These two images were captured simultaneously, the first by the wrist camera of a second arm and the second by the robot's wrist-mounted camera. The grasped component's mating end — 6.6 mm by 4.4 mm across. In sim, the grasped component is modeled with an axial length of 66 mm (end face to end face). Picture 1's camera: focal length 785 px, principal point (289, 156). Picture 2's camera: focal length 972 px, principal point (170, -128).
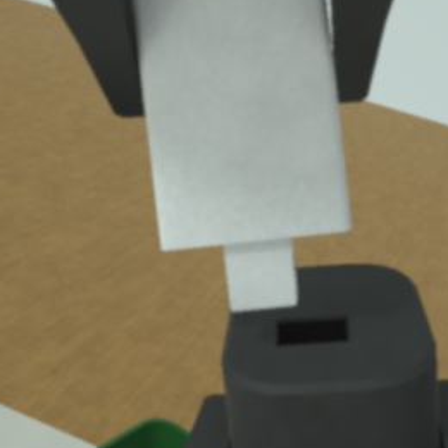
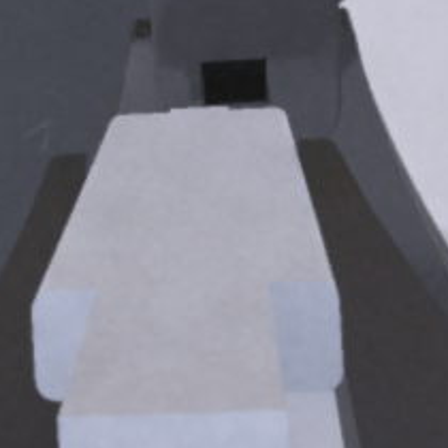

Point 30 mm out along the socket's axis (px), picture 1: (289, 49)
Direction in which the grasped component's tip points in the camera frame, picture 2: [0.05, 0.00, 1.00]
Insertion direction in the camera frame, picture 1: [0.08, 0.96, 0.26]
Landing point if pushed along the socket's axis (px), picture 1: (269, 345)
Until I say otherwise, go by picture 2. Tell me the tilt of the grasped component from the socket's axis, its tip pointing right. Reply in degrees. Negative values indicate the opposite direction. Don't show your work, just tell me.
1.4
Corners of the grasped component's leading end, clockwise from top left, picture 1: (235, 302), (298, 295), (297, 305), (231, 312)
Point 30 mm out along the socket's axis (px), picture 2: (258, 231)
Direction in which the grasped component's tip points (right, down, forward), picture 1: [0.11, 0.99, 0.03]
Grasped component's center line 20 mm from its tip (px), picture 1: (243, 108)
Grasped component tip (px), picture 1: (265, 303)
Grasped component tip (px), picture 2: (200, 126)
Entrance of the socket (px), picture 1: (312, 330)
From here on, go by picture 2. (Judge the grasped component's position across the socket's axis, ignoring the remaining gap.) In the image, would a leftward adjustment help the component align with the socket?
No
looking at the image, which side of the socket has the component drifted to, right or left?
left
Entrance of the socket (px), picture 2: (235, 83)
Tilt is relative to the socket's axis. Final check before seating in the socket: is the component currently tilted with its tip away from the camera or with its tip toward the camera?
It is tilted with its tip 13.3° away from the camera.
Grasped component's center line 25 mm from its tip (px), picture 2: (195, 199)
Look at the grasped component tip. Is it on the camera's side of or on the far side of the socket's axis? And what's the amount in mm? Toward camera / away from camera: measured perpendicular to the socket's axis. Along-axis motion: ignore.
Far side, 2.6 mm
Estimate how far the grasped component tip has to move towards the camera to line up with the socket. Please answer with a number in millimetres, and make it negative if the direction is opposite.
2.6
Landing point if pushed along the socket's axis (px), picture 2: (199, 107)
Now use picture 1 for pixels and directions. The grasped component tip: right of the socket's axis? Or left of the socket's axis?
Left
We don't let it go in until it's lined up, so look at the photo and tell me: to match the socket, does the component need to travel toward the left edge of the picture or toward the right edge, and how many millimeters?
Toward the right edge, 4.6 mm
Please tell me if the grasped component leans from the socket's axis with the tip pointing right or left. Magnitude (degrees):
Right, 1.4°
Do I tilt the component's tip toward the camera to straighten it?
No.
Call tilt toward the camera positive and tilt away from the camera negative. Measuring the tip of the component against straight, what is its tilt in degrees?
+13.3°
